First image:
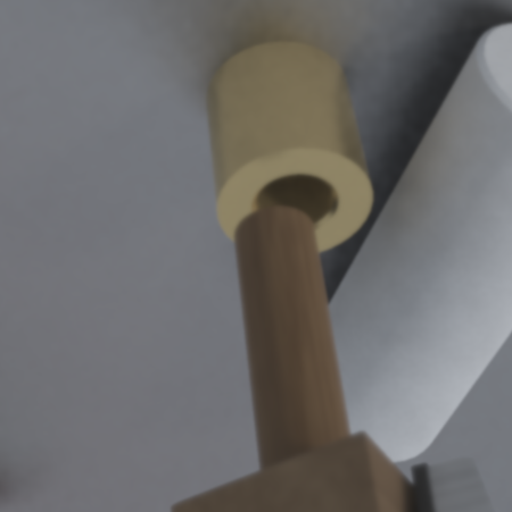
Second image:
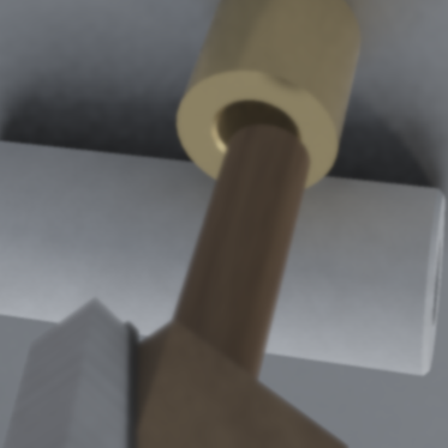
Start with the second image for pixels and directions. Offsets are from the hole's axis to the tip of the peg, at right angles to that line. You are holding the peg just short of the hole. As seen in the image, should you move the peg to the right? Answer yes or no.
No
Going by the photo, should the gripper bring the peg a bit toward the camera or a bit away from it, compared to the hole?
A bit away from the camera, 6 mm.
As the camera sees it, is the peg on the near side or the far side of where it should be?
the near side
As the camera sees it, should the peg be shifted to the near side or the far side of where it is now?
the far side
